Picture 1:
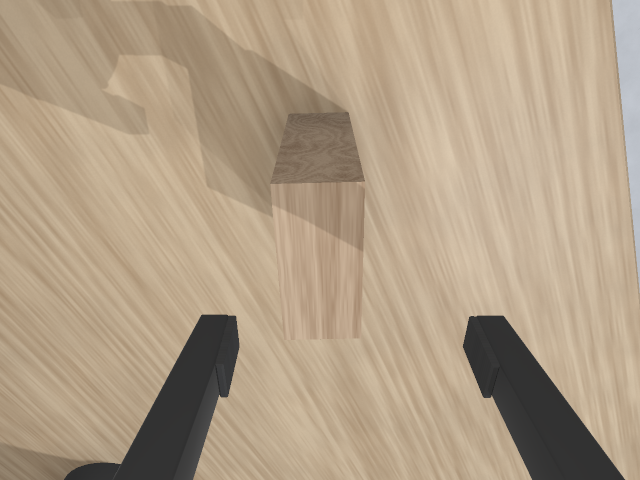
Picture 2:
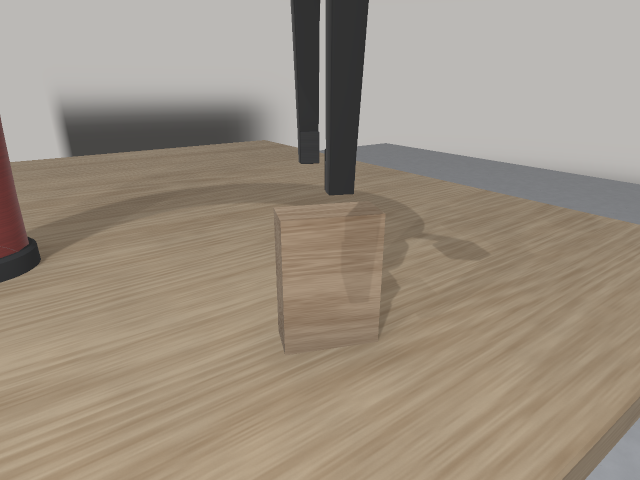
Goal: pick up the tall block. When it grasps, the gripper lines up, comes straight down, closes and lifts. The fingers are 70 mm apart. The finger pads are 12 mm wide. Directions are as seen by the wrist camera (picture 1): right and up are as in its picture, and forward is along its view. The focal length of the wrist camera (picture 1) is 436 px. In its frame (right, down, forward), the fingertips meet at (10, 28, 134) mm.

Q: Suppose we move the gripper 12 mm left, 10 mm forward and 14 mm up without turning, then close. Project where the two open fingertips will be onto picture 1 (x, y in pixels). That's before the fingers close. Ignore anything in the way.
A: (206, 281) and (418, 282)

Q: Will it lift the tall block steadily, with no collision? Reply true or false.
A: false

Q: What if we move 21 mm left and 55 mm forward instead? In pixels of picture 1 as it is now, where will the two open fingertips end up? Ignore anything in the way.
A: (214, 304) and (375, 304)

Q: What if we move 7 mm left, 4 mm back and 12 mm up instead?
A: (213, 294) and (447, 294)
